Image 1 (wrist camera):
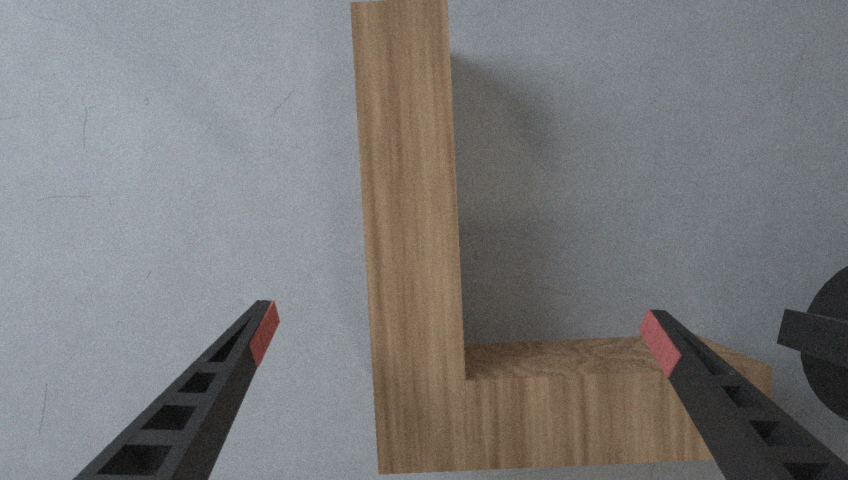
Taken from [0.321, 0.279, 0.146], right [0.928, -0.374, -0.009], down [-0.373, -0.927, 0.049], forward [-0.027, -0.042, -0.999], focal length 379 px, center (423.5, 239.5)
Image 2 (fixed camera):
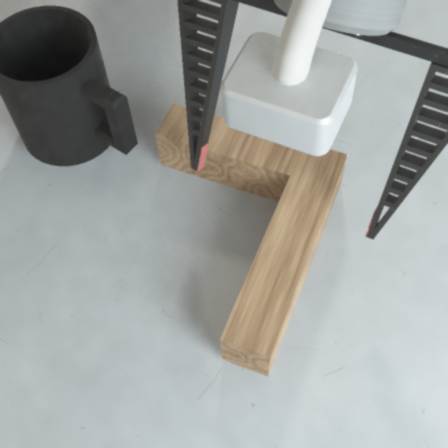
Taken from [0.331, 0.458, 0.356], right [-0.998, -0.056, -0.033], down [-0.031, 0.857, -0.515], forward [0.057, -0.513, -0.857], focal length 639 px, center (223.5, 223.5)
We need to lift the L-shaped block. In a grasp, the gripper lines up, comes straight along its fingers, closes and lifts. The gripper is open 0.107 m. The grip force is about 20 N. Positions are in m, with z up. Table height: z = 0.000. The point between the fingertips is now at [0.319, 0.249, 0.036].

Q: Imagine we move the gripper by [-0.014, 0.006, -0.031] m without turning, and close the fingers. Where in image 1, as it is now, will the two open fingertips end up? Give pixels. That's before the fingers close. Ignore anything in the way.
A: [268, 291] and [554, 298]

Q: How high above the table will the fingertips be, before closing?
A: 0.006 m

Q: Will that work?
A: No.

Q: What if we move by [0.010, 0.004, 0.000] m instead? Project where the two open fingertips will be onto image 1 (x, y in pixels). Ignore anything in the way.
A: [304, 285] and [671, 294]

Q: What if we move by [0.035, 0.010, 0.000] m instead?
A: [375, 233] and [746, 242]
